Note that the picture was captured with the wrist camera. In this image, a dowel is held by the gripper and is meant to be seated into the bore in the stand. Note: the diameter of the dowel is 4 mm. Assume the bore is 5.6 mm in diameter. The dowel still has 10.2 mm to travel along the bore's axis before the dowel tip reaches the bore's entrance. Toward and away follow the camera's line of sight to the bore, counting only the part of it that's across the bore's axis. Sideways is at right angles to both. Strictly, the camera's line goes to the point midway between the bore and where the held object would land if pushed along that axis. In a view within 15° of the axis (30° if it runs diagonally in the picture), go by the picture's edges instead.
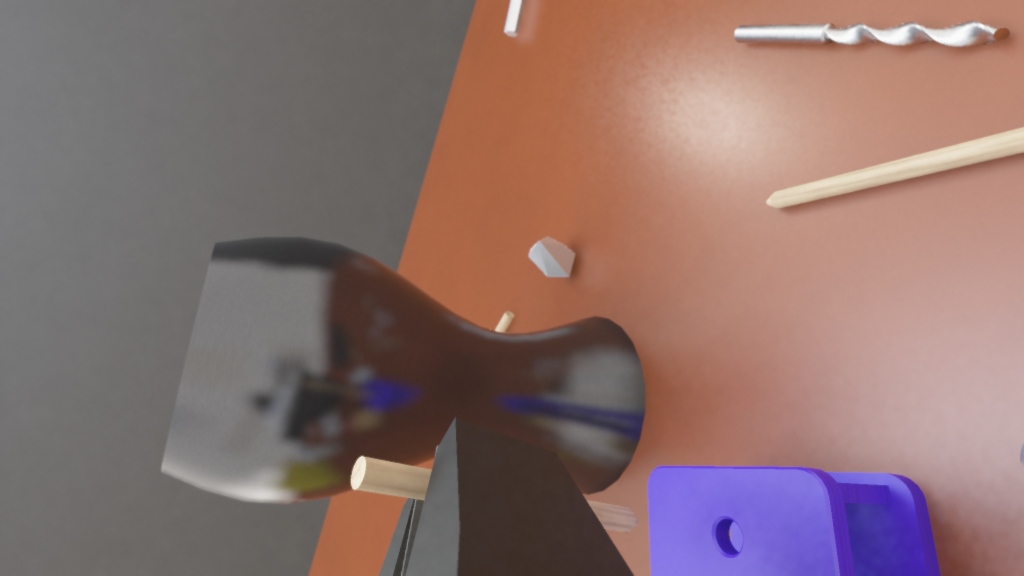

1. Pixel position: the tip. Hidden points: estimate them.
(635, 521)
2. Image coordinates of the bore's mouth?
(727, 536)
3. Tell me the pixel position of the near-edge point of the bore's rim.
(740, 536)
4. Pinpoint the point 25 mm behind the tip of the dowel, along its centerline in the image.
(527, 502)
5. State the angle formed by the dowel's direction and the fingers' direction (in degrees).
74
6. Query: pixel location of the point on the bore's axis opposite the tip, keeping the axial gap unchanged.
(683, 537)
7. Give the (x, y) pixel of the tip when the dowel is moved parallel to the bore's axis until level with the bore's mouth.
(677, 521)
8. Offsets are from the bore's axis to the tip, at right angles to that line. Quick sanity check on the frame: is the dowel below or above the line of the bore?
Above
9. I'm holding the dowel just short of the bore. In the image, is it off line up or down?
up
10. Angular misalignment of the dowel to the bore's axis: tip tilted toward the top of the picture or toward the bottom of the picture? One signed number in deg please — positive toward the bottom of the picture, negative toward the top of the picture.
6
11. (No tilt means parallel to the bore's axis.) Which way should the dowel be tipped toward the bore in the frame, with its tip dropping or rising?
rising
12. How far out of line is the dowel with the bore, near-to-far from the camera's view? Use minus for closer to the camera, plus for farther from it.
+11.0 mm
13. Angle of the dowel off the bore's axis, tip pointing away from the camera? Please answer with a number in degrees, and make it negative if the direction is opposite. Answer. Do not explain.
8
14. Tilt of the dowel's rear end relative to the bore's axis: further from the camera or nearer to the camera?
nearer
